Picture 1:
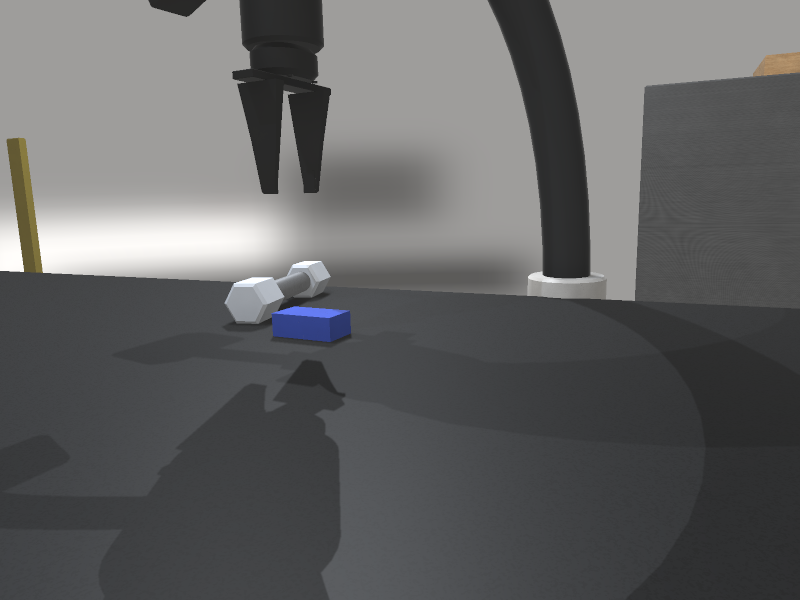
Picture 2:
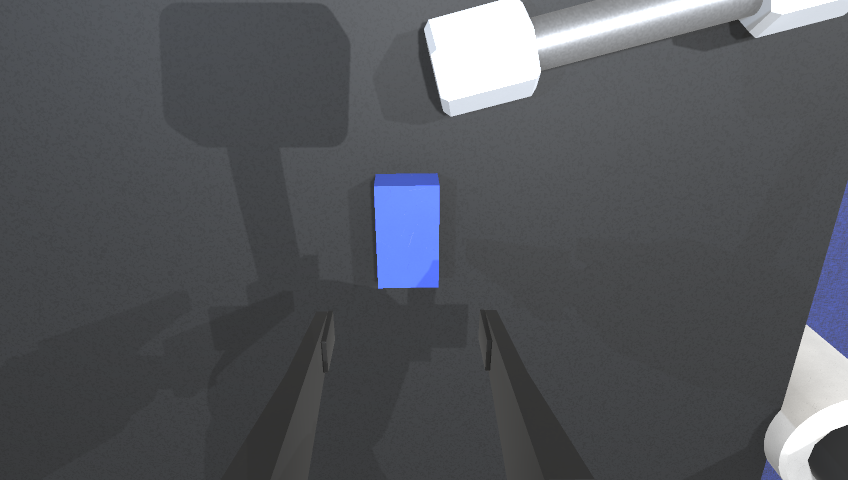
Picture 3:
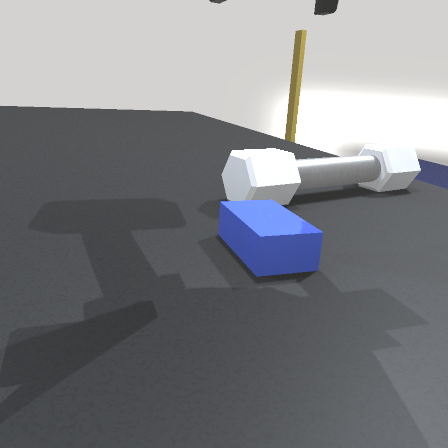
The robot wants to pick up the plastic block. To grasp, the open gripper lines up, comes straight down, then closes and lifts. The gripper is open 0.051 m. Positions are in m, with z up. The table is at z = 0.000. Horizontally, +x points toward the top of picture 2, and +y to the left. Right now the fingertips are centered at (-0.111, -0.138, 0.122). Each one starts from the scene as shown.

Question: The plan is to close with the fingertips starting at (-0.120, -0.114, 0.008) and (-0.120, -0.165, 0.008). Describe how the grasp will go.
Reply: It's held firmly, and lifts cleanly.

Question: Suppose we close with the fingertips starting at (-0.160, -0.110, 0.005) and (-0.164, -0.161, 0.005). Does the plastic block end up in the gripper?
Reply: No

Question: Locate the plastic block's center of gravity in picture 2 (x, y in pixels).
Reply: (407, 231)
